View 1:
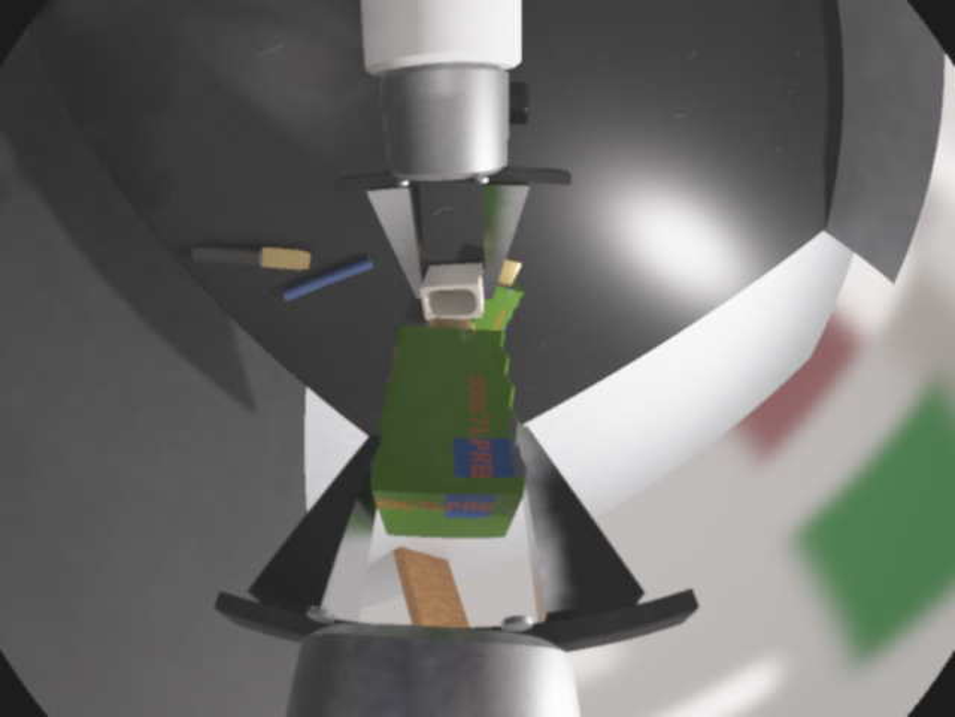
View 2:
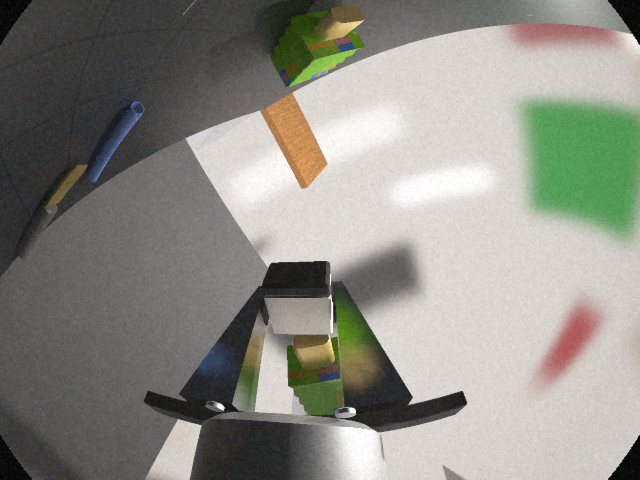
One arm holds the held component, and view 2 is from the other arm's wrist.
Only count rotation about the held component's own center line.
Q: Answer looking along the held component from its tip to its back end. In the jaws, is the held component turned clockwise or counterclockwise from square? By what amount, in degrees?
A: Counterclockwise, 9 degrees

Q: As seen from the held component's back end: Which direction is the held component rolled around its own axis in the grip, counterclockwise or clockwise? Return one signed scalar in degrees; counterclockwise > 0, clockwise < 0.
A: -9

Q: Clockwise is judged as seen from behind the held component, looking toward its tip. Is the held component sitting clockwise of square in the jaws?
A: Yes

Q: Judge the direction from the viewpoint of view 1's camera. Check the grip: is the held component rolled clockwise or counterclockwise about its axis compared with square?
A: Clockwise
